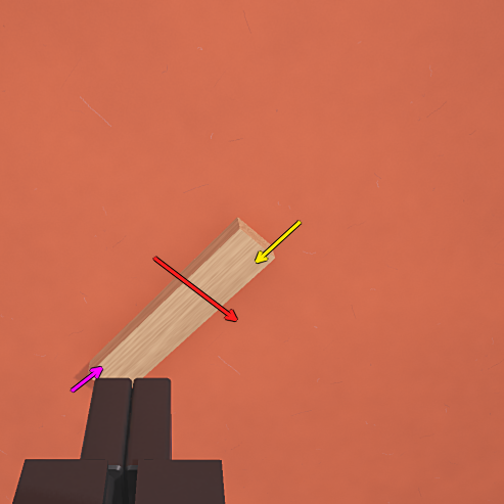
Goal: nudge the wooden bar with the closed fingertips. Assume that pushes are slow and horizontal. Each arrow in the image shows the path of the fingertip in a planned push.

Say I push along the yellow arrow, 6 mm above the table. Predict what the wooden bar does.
It slides along with almost no turn.
